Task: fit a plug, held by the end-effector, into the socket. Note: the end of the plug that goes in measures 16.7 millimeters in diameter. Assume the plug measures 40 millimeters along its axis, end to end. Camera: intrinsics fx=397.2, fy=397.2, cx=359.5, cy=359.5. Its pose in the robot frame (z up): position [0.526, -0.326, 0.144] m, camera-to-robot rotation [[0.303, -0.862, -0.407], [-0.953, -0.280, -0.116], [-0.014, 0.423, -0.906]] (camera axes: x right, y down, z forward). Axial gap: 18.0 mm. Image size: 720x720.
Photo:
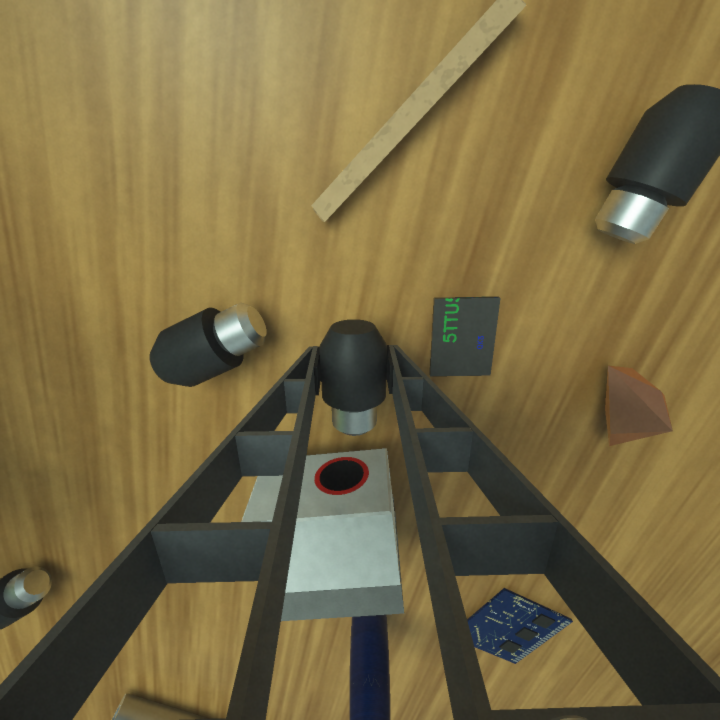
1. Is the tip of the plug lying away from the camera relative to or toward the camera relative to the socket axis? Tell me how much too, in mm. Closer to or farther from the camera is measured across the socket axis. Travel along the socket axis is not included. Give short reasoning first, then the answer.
Tip at (354, 426), socket at (341, 474)
Gap along the axis ≈ 18.0 mm
Pushed straight in, it lands at (360, 464)
Its miss has a component of 6.8 px away from the camera
Scale that way ≈ 1.7 px/mm
Offset = 6.8 / 1.7 = 4.0 mm
So: away, 4.0 mm
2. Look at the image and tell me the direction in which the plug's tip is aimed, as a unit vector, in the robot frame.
[-0.95, -0.31, 0.01]
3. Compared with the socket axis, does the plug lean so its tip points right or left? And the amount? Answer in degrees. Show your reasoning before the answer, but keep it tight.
Tip at (354, 426)
30 mm back along its center line: (353, 353)
If it were straight, that would be at (343, 354)
The difference has a component of 9.8 px right
At about 2.89 px/mm, that's 9.8 / 2.89 = 3.4 mm
Its rear end leans asin(3.4 / 30) = 7° that way, so its tip points left
So: left, 7°
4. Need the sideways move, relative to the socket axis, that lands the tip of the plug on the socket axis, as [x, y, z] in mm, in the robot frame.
[-3.0, 6.6, 5.1]
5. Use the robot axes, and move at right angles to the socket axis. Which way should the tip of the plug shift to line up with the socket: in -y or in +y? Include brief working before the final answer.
Move right ≈ -7.9 mm, along [0.41, -0.90, -0.14]
Move away from the camera ≈ -4.0 mm, along [-0.06, 0.13, -0.99]
y: -7.9 × -0.9 + -4.0 × 0.13 = 6.6 mm
So: +y
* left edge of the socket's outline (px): (319, 478)
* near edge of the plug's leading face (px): (356, 435)
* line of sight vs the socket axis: 50°
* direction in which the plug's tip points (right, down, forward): [0.01, 0.91, 0.42]
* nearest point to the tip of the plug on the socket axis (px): (334, 436)
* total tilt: 7°
